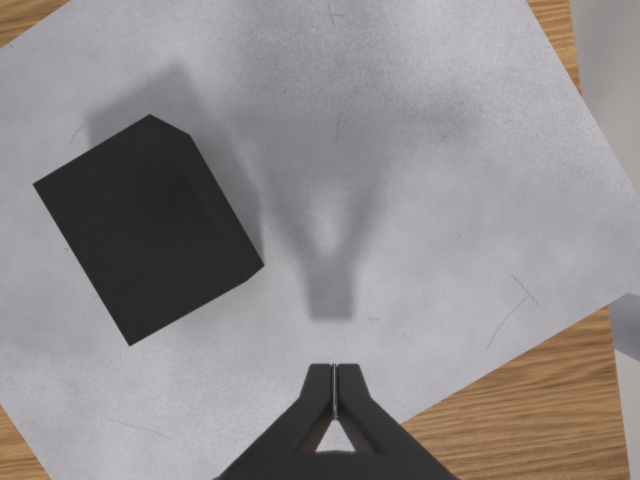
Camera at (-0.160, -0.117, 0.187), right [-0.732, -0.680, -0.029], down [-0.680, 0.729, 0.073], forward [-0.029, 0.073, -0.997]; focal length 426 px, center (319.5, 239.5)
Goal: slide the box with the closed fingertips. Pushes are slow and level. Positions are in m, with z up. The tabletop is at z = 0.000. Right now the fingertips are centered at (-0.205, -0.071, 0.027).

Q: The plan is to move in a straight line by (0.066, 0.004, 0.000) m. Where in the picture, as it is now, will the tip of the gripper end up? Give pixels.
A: (201, 268)

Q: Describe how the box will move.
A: It slides along with almost no turn.

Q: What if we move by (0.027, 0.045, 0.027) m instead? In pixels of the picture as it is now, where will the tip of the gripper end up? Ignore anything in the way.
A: (182, 448)

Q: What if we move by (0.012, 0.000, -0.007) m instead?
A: (313, 349)

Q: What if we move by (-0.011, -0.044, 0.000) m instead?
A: (434, 315)

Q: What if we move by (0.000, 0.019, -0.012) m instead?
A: (303, 396)

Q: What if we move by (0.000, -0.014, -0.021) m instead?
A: (356, 334)

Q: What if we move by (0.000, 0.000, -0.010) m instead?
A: (334, 366)
